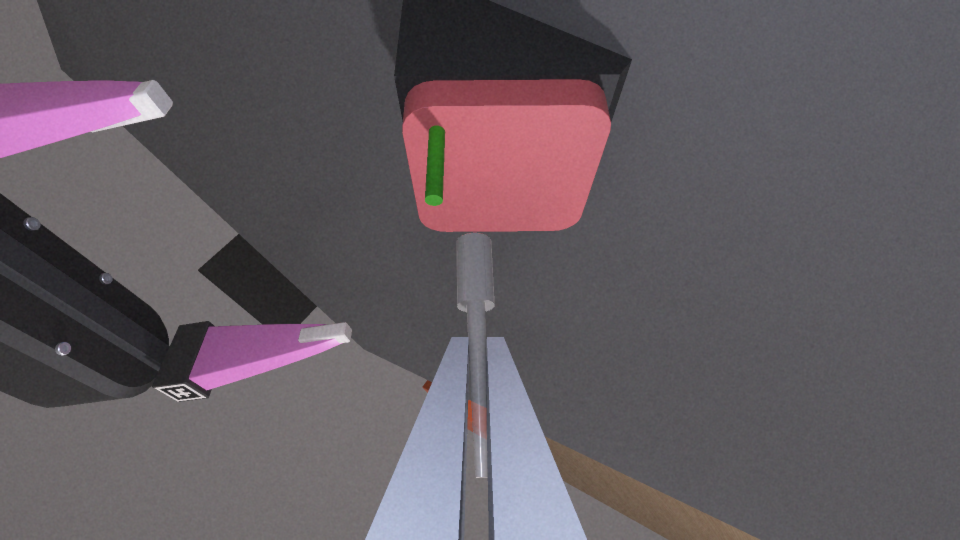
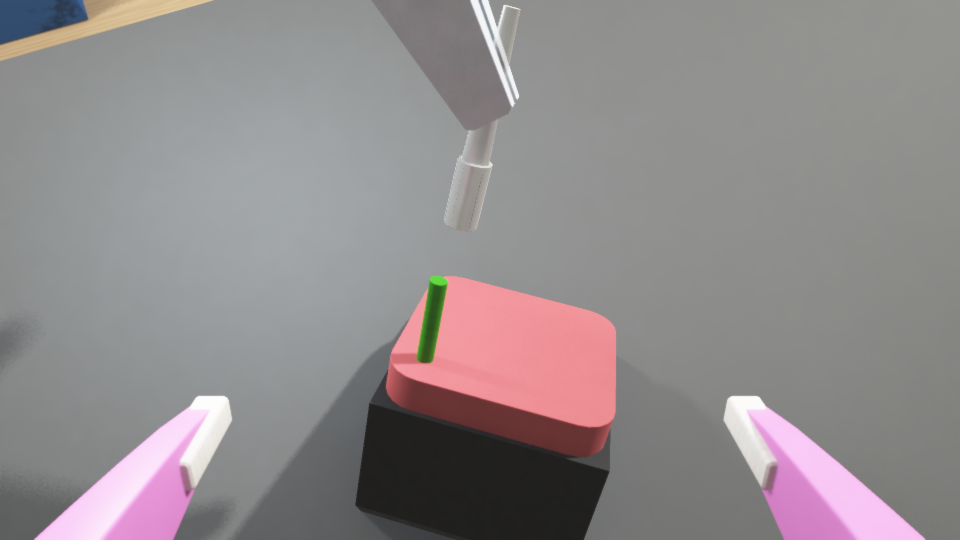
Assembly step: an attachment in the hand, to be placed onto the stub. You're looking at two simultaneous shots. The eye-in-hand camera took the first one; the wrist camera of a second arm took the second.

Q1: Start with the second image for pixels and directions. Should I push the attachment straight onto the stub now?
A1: Not yet. Tilt the attachment's back end 3° left, pivoting on its leading end. Move the attachment 3.2 mm left and 11.9 mm towards the camera. Then slide it straight on.
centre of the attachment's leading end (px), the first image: [473, 241]
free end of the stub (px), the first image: [433, 200]
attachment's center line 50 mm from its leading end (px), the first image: [479, 415]
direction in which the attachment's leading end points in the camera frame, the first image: [-0.03, -0.89, 0.45]
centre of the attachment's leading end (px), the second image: [460, 224]
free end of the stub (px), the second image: [439, 280]
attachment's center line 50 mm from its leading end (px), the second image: [499, 60]
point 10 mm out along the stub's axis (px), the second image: [444, 251]
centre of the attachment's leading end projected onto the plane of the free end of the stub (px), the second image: [452, 264]
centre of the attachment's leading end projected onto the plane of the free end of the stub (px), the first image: [473, 202]
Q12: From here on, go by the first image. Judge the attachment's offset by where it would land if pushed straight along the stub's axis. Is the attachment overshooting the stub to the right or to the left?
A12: right
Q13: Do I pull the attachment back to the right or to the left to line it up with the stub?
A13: left
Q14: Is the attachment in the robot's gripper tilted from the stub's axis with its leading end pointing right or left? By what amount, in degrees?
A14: left, 2°
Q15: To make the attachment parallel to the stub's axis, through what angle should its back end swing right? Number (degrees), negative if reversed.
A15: -2
